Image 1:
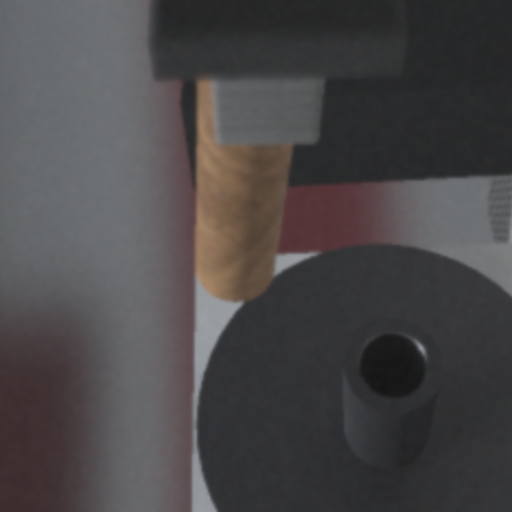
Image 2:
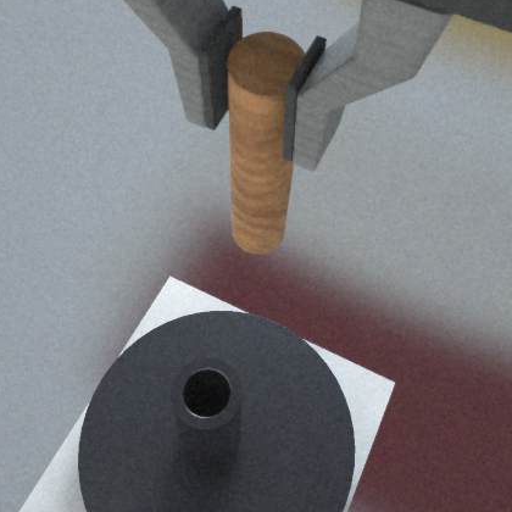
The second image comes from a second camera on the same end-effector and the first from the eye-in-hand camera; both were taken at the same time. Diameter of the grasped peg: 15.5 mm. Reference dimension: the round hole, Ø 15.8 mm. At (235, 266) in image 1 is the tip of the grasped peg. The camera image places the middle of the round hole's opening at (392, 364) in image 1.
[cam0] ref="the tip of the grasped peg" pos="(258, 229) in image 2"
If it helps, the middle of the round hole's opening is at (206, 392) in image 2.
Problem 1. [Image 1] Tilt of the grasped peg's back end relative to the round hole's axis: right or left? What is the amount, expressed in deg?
7° right
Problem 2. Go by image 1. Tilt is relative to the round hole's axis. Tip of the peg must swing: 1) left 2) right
2
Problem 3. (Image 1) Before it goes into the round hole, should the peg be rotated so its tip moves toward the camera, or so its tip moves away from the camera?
It should be rotated so its tip moves away from the camera.
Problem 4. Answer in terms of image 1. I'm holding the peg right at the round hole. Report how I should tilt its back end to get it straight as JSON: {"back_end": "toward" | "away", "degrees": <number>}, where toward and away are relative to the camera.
{"back_end": "toward", "degrees": 3}
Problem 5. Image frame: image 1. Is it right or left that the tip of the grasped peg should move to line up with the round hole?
Right
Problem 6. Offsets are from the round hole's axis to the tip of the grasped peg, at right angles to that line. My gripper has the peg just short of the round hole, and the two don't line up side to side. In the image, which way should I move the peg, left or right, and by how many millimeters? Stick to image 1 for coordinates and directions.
Right, 32.8 mm
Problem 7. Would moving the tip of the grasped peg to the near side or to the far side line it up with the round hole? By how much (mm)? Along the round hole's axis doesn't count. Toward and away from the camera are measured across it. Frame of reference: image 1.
1.2 mm to the near side
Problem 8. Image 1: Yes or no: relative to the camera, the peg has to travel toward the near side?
Yes
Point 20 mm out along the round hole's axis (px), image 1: (396, 333)
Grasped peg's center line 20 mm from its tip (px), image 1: (239, 213)
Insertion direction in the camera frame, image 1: [0.06, 0.57, 0.82]
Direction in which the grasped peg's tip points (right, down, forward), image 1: [-0.07, 0.62, 0.79]
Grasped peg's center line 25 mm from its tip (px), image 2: (260, 192)
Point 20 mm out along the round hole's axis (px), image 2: (204, 370)
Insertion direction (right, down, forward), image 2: [-0.04, 0.62, 0.79]
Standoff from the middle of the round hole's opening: 56.5 mm
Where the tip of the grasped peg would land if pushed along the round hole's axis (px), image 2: (254, 311)
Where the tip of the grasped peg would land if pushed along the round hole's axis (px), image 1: (256, 365)
